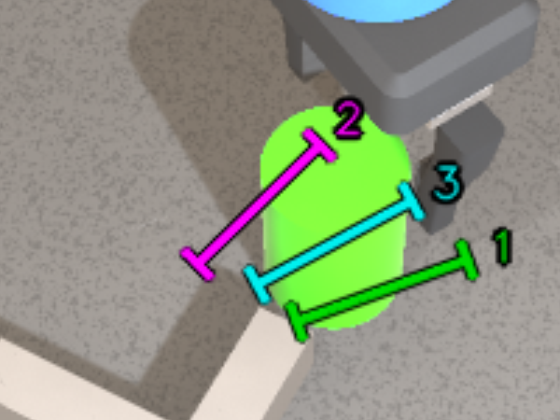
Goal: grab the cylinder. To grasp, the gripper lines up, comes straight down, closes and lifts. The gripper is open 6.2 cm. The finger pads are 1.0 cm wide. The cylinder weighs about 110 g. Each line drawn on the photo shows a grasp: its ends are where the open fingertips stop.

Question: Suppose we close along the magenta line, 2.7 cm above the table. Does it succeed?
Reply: No
